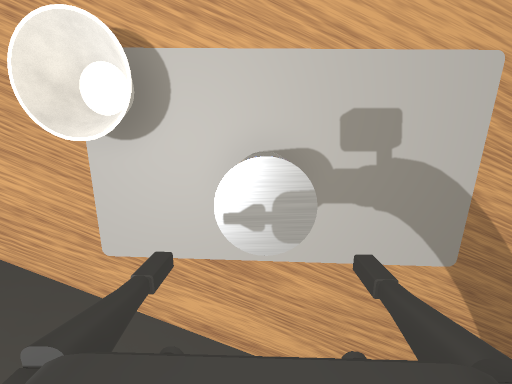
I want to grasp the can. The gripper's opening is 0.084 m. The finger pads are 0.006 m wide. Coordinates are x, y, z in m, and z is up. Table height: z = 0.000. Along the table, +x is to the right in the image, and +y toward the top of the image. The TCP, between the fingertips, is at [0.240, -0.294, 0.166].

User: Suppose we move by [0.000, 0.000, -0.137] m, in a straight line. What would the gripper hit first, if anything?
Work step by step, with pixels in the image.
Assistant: Path of the gripper's tip: [262, 260] to [262, 194]
Height above the table: 0.166 m to 0.029 m
After 0.110 m, the body of the gripper hits the can at [313, 224].
Answer: The can

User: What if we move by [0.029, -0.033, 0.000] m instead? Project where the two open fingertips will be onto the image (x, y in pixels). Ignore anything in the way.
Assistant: [235, 320] and [405, 324]

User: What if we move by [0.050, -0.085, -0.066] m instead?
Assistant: [271, 311] and [371, 313]

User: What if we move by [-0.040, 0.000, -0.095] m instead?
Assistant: [171, 204] and [264, 205]

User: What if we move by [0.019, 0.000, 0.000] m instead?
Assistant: [213, 260] and [394, 262]

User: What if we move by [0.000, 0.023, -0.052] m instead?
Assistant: [202, 190] and [325, 190]

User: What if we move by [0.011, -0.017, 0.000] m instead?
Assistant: [199, 291] and [373, 295]

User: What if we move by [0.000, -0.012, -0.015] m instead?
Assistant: [186, 265] and [339, 268]

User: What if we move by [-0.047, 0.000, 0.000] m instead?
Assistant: [77, 258] and [251, 260]
